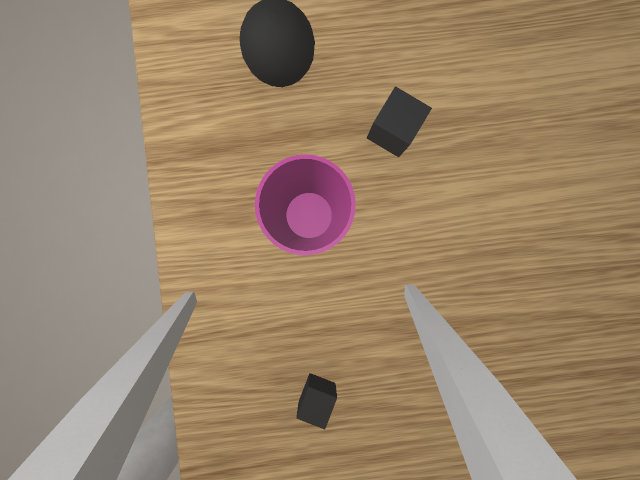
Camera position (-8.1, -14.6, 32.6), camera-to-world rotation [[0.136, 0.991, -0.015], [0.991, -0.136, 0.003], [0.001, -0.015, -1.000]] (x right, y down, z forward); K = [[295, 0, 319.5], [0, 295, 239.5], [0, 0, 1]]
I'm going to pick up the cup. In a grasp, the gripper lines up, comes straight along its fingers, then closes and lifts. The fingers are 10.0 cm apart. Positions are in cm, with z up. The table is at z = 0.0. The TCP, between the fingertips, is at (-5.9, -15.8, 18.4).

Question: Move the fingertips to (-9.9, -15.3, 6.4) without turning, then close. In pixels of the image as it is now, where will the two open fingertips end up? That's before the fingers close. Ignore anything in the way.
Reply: (252, 227) and (364, 223)

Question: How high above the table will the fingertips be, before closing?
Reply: 6.4 cm

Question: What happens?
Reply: It's held firmly, and lifts cleanly.

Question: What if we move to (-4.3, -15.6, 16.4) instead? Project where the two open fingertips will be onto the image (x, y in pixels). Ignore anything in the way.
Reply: (219, 318) and (401, 311)

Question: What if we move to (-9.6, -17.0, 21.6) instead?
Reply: (113, 217) and (381, 208)
